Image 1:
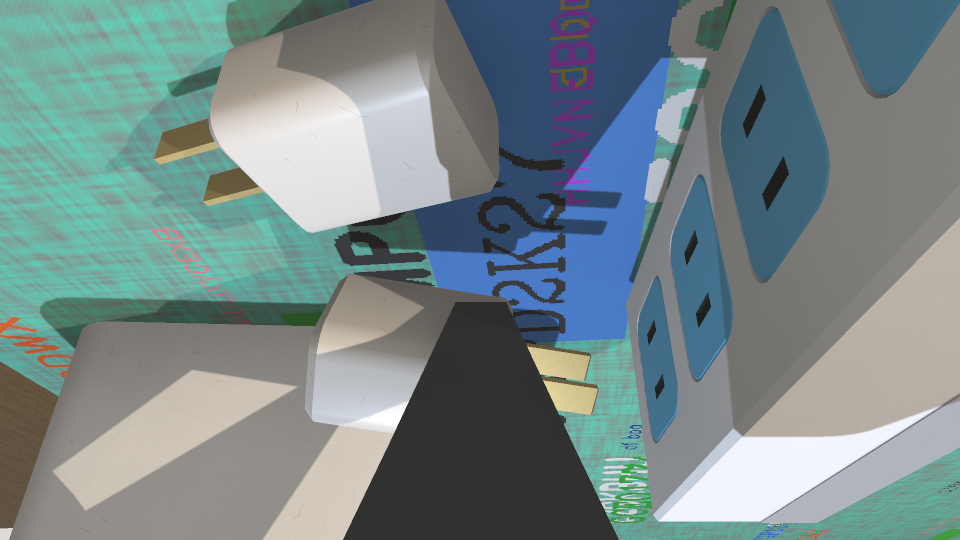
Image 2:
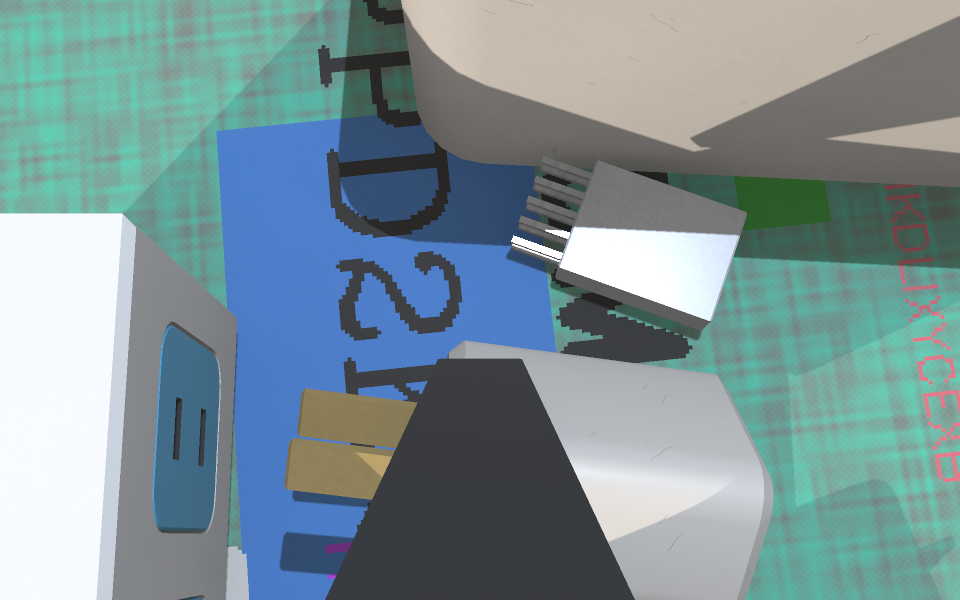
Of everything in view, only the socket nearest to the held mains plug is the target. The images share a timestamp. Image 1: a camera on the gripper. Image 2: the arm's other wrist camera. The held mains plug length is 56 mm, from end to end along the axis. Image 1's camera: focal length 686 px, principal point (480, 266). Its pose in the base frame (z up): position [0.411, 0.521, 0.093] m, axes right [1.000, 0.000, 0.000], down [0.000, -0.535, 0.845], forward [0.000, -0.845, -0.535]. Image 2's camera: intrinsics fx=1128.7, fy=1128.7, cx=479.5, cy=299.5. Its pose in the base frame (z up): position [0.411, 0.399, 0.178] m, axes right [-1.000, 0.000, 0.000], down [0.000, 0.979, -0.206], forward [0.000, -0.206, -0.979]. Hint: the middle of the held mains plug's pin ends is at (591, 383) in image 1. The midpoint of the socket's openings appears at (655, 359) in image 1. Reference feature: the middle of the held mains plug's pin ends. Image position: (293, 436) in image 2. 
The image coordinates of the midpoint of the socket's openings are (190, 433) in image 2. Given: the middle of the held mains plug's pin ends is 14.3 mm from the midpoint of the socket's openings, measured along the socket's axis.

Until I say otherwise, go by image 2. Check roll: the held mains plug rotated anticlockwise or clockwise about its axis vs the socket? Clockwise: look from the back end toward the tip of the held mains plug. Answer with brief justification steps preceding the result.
Across its tip, its midline runs from (291, 458) to (295, 414)
Matched to the socket, that would run from (289, 461) to (297, 411)
So it's rolled about 35° anticlockwise
Answer: Anticlockwise

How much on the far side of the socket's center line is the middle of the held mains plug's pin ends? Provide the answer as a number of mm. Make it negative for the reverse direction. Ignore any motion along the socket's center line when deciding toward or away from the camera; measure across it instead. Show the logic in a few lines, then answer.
Image 2: tip at (293, 436), socket at (190, 433)
Image 1: tip at (591, 383), socket at (655, 359)
Let g be the gap along the axis, d the offset away from image 2's camera, and s the offset downward in image 2
s ≈ 0.4 mm
In image 2 it looks 12.4 mm out along the axis: 0.97 g + 0.25 d = 12.4
In image 1 it looks 4.9 mm across the axis (down is positive): -0.87 d - 0.5 s = 4.9
Solving: g = 14.3 mm, d = -5.9 mm
Answer: -5.9

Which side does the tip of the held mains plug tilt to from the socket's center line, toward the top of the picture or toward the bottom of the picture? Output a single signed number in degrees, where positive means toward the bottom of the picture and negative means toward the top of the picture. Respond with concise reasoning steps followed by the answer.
Tip at (293, 436)
50 mm back along its center line: (684, 485)
If it were straight, that would be at (695, 436)
The difference has a component of 49.8 px toward the bottom of the picture
At about 8.0 px/mm, that's 49.8 / 8.0 = 6.2 mm
Its back end leans asin(6.2 / 50) = 7° that way, so its tip points toward the top of the picture
Answer: -7

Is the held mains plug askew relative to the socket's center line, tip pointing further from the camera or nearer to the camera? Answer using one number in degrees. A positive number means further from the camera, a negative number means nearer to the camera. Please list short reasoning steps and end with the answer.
If it were straight, the held mains plug would be seen about 81° from end-on
It's seen about 87° from end-on
Its back end leans 87 - 81 = 6° further from the camera, so its tip points nearer to the camera
Answer: -6
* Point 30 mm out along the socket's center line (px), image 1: (515, 359)
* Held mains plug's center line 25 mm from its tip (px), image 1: (473, 364)
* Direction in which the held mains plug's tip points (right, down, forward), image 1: [0.99, 0.16, 0.04]
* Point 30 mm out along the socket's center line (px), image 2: (422, 433)
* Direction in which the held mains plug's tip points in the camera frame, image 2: [-0.99, -0.14, -0.09]
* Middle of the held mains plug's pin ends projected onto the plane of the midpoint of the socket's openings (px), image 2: (178, 436)
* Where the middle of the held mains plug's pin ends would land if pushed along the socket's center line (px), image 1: (660, 383)
